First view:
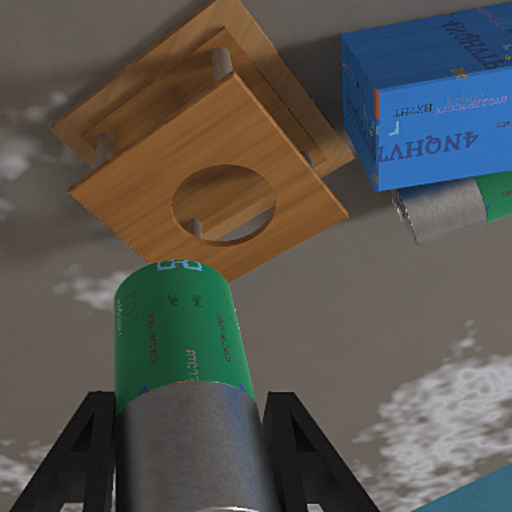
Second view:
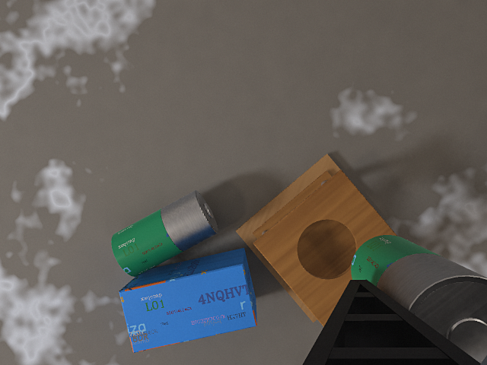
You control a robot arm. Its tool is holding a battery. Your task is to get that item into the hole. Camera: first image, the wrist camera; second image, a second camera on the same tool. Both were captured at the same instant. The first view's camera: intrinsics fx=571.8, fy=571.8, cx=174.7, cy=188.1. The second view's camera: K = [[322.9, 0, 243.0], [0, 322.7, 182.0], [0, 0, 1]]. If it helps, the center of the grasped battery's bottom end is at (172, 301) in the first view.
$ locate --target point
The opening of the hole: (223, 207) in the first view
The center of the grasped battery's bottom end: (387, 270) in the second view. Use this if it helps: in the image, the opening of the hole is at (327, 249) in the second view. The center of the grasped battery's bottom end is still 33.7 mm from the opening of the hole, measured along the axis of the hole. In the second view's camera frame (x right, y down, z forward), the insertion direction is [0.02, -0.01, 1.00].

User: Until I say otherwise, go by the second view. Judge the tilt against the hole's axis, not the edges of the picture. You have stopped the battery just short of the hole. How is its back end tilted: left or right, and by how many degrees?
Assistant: Left, 5°

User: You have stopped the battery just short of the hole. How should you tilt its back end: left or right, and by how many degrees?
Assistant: Right, 5°

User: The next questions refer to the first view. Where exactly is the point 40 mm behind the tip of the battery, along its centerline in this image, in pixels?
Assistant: (194, 484)

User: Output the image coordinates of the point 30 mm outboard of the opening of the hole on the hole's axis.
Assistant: (232, 290)

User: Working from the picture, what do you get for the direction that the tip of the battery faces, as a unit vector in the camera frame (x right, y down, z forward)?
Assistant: [-0.09, -0.60, 0.80]

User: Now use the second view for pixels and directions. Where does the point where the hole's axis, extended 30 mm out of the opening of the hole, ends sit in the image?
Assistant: (346, 267)

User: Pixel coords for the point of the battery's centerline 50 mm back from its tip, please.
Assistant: (468, 338)

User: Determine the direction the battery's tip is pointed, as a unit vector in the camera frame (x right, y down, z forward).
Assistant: [0.11, -0.01, 0.99]

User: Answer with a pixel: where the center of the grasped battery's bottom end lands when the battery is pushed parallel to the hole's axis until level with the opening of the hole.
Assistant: (356, 249)

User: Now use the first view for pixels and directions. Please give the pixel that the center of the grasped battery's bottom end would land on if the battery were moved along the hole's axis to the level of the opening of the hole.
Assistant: (172, 206)
